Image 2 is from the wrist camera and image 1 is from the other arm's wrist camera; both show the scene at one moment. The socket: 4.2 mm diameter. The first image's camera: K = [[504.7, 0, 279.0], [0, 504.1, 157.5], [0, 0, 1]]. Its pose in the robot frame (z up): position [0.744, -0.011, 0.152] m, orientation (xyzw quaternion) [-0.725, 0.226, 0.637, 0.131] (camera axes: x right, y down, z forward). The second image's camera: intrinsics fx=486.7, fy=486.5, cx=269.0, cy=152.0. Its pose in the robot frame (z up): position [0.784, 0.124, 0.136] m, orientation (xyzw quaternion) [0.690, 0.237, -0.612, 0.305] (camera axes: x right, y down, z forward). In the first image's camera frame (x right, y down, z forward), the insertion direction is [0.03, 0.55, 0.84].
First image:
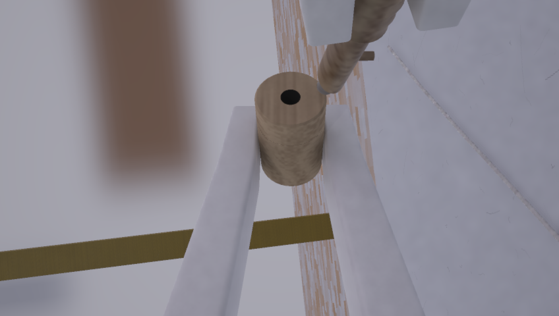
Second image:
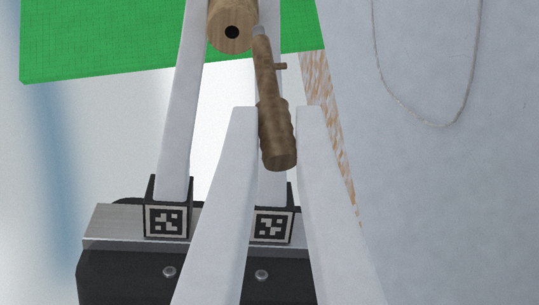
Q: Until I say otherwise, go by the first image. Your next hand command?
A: Tilt the held insert's rear end 9° left and 18° away from the camera, pivoting on its tip. Move the held insert 7.1 mm left and 2.4 mm toward the camera. Then guide it straight in.
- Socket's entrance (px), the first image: (290, 97)
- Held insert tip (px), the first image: (325, 86)
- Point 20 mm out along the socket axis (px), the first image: (289, 22)
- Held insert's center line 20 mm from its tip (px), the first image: (349, 40)
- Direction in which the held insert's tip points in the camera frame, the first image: [-0.12, 0.26, 0.96]
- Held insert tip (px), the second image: (257, 29)
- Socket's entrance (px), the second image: (232, 32)
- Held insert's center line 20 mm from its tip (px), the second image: (267, 84)
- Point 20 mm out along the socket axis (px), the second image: (230, 68)
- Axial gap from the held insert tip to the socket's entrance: 0.7 mm
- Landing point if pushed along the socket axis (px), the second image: (257, 27)
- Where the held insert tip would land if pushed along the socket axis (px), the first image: (325, 89)
